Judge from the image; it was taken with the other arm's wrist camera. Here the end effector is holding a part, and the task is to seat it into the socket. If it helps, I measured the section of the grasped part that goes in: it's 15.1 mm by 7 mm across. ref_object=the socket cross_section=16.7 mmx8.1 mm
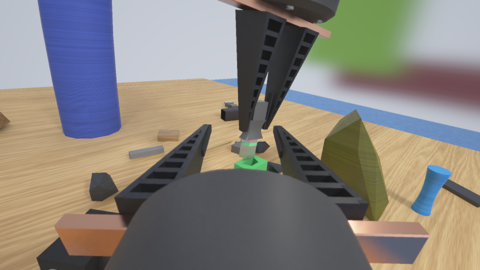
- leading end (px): (247, 157)
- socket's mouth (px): (251, 162)
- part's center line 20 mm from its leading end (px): (251, 135)
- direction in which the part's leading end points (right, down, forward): [-0.16, 0.95, 0.28]
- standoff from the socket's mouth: 2.8 mm
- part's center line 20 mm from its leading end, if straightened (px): (249, 136)
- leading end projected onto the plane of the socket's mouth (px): (247, 159)

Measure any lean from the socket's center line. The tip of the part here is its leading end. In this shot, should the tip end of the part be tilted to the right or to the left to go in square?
It should be tilted to the right.

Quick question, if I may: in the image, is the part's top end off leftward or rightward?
It is off 4° rightward.

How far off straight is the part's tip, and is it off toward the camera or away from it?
6°, toward the camera

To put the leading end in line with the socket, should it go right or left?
right

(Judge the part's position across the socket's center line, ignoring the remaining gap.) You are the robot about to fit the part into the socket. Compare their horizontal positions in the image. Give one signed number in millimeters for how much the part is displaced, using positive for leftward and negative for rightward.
+3.7 mm

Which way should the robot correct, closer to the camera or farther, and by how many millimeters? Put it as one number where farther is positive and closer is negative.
-3.3 mm
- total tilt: 7 degrees
